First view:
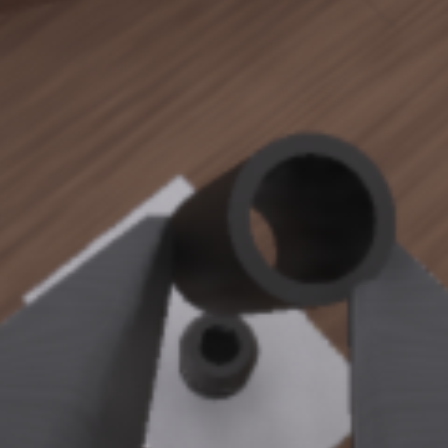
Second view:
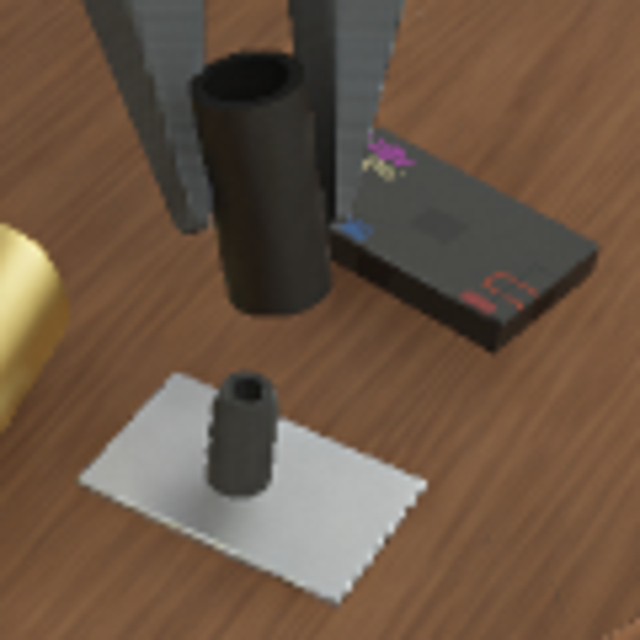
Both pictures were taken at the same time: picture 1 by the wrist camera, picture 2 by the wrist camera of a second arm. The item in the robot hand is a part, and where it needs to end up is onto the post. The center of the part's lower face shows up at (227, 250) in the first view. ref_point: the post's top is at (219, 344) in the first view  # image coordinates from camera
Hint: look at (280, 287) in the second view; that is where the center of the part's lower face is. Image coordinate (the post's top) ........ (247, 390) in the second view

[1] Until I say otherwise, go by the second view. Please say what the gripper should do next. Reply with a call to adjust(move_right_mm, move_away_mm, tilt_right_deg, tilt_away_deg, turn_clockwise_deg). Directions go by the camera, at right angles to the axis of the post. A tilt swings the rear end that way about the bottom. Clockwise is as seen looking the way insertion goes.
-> adjust(-2.9, 6.2, 13, -3, 0)
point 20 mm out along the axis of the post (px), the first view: (225, 318)
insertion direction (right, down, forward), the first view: [-0.13, 0.41, 0.90]
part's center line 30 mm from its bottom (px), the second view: (249, 99)
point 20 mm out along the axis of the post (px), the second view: (259, 288)
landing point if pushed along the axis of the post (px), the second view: (263, 419)
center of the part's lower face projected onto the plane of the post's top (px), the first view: (219, 295)
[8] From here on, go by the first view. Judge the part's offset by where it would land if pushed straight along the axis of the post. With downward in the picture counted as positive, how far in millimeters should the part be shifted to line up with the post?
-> +7 mm
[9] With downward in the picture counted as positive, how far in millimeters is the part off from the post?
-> -7 mm
